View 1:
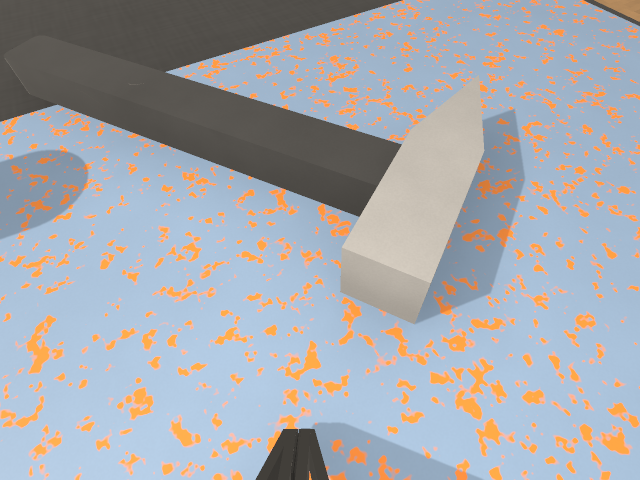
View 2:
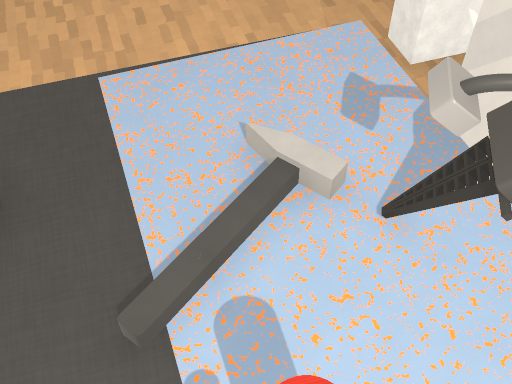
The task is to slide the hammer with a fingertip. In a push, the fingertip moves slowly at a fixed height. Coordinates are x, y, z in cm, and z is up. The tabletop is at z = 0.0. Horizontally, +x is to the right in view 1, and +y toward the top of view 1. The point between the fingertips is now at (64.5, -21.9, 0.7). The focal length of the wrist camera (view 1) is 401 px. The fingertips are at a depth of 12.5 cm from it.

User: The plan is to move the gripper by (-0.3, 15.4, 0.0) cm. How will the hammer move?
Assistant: It slides, and turns clockwise by about 30° (seen from above).
